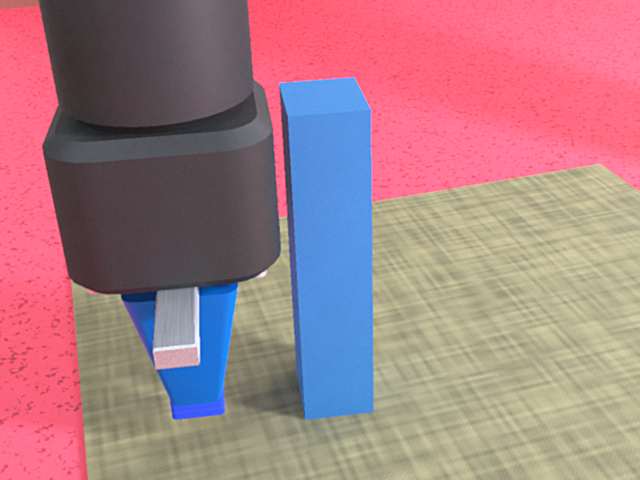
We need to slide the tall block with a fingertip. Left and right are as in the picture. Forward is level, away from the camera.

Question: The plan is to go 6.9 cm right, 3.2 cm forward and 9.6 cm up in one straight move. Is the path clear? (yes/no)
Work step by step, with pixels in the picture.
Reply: Path of the gripper's tip: (198, 400) to (422, 50)
Height above the table: 1.1 cm to 10.8 cm
After 0.9 cm, the body of the gripper hits the tall block at (290, 142).
Answer: no
